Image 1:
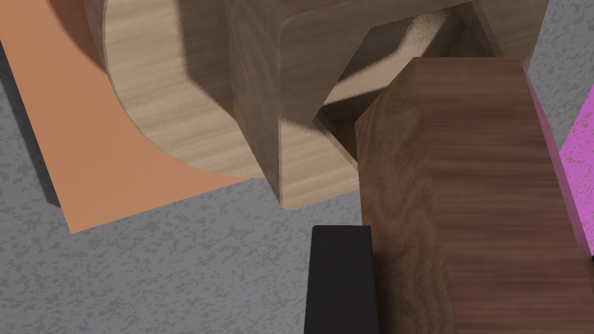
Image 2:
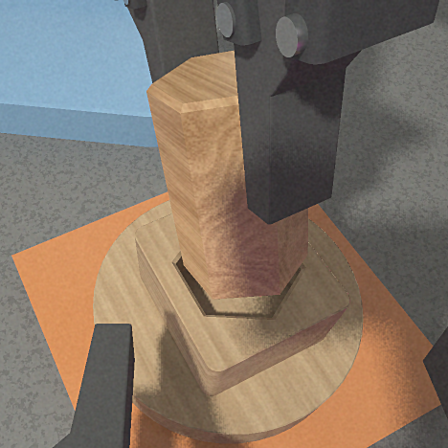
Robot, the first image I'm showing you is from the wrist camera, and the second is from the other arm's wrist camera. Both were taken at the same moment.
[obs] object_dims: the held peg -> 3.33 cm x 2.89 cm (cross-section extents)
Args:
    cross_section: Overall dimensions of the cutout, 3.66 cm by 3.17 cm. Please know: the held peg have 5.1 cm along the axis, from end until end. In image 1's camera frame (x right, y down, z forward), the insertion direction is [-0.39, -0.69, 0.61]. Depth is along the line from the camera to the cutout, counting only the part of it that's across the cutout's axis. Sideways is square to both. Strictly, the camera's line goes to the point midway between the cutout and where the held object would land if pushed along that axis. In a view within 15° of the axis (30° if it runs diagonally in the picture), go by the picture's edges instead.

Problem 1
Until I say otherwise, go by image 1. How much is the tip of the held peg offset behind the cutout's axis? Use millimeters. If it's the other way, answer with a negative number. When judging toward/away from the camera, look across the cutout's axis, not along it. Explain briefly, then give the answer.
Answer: Image 1: leading end at (451,117), cutout at (413,91)
Image 2: leading end at (244,263), cutout at (238,264)
Let g be the gap along the axis, d the offset away from image 1's camera, and s the offset to the right in image 1
s ≈ 2.3 mm
In image 1 it looks 7.6 mm out along the axis: 0.79 g + 0.61 d - 0.01 s = 7.6
In image 2 it looks 0.8 mm out along the axis: 0.51 g - 0.83 d - 0.21 s = 0.8
Solving: g = 7.4 mm, d = 3.0 mm
Answer: 3.0
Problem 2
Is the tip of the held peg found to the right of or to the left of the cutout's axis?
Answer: Right
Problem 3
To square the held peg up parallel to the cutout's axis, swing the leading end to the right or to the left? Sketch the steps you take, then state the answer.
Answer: Leading end at (451,117)
30 mm back along its center line: (479,262)
If it were straight, that would be at (555,249)
The difference has a component of 67.2 px to the left
At about 6.92 px/mm, that's 67.2 / 6.92 = 9.7 mm
Its rear end leans asin(9.7 / 30) = 19° that way, so its leading end points to the right
Answer: Left
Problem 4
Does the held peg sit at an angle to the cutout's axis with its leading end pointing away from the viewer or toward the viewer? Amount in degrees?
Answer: 13 deg away
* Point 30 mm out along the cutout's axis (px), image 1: (509,215)
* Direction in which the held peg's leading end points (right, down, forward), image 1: [0.00, -0.74, 0.67]
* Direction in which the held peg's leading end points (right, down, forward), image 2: [0.18, 0.73, 0.66]
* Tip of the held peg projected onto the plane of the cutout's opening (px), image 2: (241,276)
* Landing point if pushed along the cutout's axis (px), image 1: (430,91)
